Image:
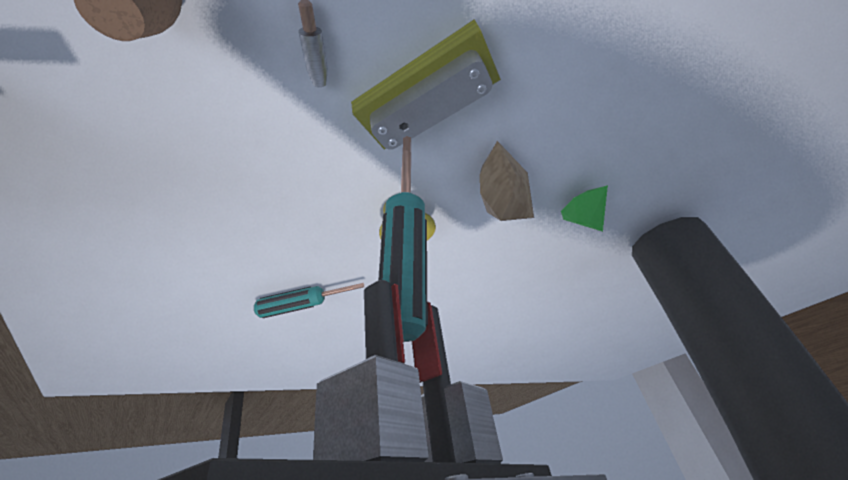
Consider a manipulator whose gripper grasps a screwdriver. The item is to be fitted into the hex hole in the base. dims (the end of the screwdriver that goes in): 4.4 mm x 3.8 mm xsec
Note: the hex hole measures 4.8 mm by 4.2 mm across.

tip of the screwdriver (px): (407, 139)
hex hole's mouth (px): (404, 126)
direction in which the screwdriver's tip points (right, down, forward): [0.00, -0.86, 0.52]
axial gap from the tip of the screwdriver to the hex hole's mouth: 7 mm
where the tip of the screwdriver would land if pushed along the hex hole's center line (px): (405, 130)
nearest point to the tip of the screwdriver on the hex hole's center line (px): (406, 135)

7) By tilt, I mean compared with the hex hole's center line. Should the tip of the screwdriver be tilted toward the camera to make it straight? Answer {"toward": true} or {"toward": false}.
{"toward": false}

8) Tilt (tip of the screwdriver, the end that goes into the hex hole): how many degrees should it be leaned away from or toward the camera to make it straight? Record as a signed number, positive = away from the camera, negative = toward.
3°

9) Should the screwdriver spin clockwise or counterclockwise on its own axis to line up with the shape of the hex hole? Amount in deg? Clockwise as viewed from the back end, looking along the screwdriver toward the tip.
Hard to tell from this view: somewhere between 32 degrees clockwise and 1 degree clockwise. I'd look again from closer, or from another side.

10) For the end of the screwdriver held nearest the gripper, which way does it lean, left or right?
left

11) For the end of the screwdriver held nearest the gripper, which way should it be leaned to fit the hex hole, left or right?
right

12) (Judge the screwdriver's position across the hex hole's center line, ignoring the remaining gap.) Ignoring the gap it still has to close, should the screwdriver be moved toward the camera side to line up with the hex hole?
Yes
